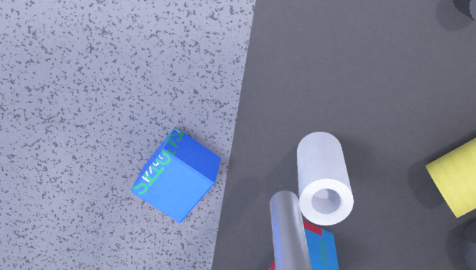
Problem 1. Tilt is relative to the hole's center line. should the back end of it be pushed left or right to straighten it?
left

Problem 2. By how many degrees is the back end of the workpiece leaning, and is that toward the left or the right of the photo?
5°, toward the right.

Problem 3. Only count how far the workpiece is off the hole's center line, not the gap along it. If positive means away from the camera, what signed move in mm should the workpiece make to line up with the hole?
+1.2 mm

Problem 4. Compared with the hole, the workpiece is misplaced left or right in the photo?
Left
